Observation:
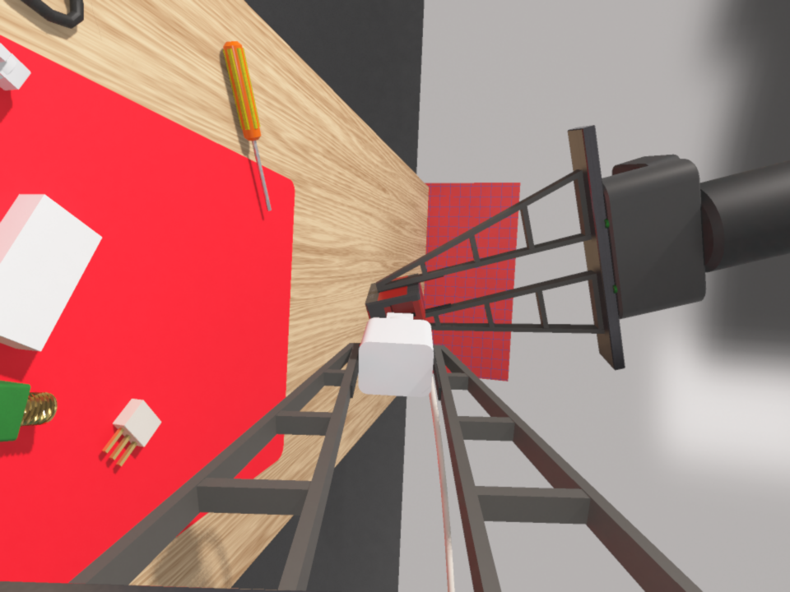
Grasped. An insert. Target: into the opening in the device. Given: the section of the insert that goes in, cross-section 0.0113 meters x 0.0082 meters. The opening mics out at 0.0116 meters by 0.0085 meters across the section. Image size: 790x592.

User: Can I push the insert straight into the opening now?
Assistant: Not yet. Swing the insert's back end 2 deg away from the viewer, pivoting on its tip. Roll it 16 deg anticlockwise, as seen from its back end. Move the insert 1 mm to the right and 5 mm away from the viewer. Then guide it straight in.
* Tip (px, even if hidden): (399, 321)
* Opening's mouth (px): (402, 310)
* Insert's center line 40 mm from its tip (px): (396, 359)
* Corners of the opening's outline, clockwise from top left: (389, 305), (412, 300), (416, 316), (393, 320)
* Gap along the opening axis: 26 mm
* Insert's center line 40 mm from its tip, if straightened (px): (396, 363)
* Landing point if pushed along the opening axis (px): (401, 302)
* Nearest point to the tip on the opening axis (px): (401, 331)
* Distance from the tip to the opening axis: 5 mm
